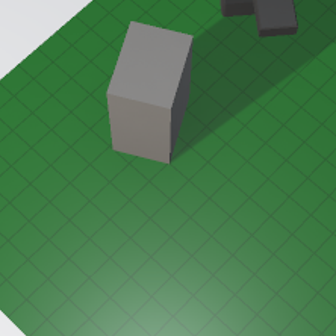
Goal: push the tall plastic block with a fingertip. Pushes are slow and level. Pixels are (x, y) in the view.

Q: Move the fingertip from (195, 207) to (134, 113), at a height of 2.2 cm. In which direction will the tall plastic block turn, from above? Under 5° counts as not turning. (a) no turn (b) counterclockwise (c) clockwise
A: c
